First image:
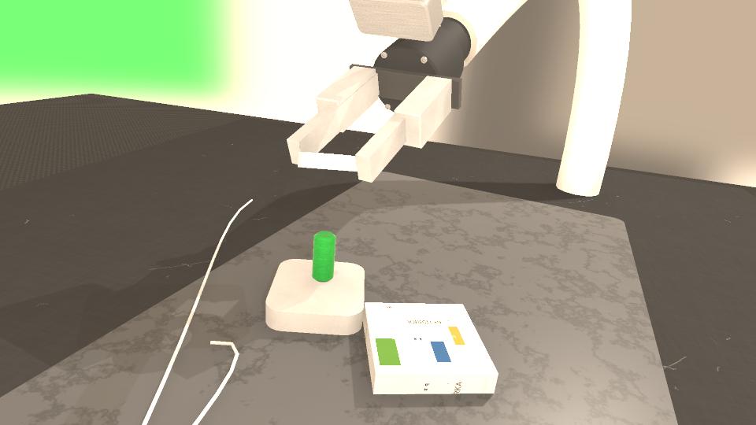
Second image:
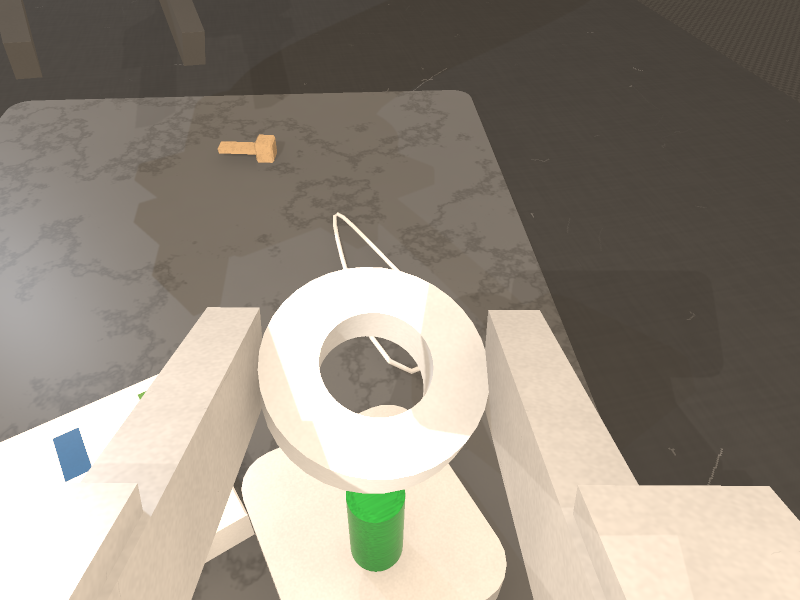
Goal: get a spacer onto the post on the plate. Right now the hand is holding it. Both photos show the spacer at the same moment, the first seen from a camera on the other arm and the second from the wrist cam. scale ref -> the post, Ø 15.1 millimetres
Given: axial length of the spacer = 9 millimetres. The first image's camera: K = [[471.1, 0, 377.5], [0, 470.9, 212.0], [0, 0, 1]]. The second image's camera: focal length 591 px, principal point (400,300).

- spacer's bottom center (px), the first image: (330,169)
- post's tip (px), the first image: (325,234)
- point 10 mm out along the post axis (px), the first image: (325,220)
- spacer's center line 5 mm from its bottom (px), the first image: (331,161)
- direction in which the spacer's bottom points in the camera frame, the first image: [-0.07, 0.99, 0.08]
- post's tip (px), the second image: (375,490)
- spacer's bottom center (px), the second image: (370,383)
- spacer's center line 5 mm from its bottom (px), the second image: (374,372)
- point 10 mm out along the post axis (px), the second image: (375,469)
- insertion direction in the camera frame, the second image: [-0.02, 0.72, 0.70]
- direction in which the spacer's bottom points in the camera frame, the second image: [-0.16, 0.52, 0.84]
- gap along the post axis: 45.5 mm
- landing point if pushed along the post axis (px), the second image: (373,496)
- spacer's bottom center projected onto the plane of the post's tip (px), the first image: (326,233)

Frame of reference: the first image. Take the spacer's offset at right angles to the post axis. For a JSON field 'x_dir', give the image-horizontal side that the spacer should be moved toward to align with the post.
left

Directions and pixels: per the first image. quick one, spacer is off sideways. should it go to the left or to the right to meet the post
to the left

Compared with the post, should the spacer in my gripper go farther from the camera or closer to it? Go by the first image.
It should go closer to the camera.

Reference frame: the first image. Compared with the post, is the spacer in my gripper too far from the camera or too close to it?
It's too far from the camera.

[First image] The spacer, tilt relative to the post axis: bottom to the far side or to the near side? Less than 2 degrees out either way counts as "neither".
near side

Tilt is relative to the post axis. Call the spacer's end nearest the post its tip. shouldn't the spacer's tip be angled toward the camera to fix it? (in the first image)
no
